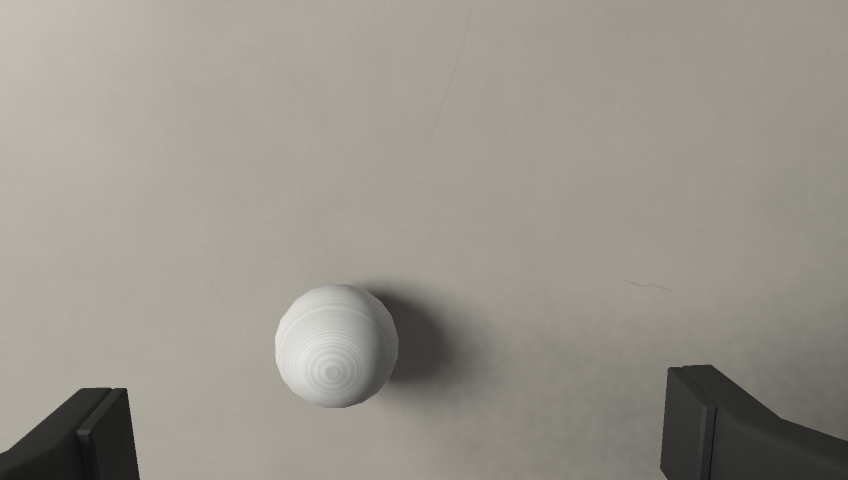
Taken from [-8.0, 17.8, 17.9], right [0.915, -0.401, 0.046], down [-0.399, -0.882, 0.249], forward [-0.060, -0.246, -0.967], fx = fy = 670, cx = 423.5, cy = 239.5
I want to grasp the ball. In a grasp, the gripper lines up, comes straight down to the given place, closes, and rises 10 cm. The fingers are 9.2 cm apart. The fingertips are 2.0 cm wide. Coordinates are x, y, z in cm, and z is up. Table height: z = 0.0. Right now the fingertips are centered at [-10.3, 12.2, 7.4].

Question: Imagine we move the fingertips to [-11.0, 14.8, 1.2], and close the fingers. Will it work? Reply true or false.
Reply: false

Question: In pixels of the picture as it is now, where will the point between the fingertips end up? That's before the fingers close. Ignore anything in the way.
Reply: [333, 228]

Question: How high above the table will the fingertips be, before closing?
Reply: 1.2 cm
